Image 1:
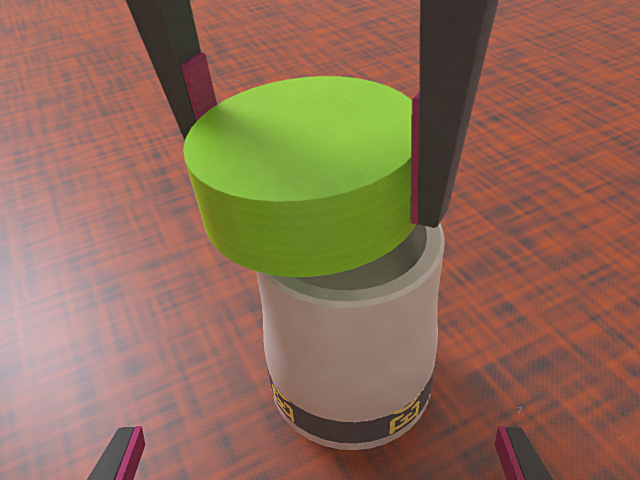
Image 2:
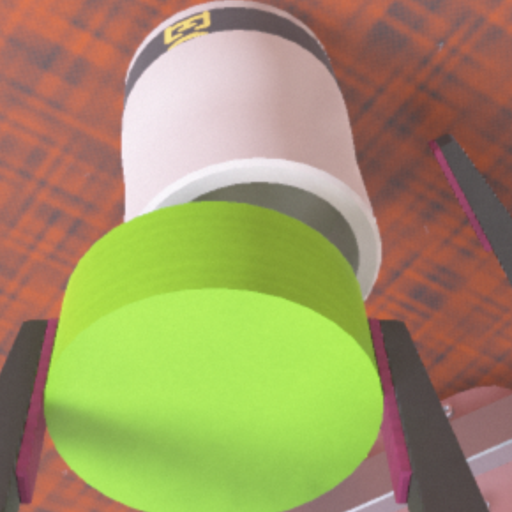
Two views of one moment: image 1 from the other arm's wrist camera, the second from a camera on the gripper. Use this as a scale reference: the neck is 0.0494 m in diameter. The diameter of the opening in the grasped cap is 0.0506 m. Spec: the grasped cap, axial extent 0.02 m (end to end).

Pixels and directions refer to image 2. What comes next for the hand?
Swing the grasped cap's tail end 3° right, pivoting on its leading end. Move the grasped cap 8.2 mm right and 2.2 mm closer to the camera. Then push it straight on.
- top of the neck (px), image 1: [347, 232]
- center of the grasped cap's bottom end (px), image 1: [312, 201]
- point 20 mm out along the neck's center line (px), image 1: [345, 168]
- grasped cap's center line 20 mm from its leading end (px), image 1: [303, 130]
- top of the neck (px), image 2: [253, 268]
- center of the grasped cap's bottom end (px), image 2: [213, 319]
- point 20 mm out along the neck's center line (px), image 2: [264, 351]
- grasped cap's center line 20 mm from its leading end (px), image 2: [213, 413]
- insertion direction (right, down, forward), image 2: [-0.05, -0.46, 0.88]
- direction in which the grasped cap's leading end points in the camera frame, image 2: [0.00, -0.46, 0.89]
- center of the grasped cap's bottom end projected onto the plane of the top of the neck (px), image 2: [210, 281]
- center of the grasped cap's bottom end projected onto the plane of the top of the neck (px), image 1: [314, 230]

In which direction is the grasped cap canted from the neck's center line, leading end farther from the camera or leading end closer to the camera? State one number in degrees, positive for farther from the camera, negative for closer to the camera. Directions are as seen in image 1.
-2

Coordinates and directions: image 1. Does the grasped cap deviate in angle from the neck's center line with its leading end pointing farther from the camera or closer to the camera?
closer
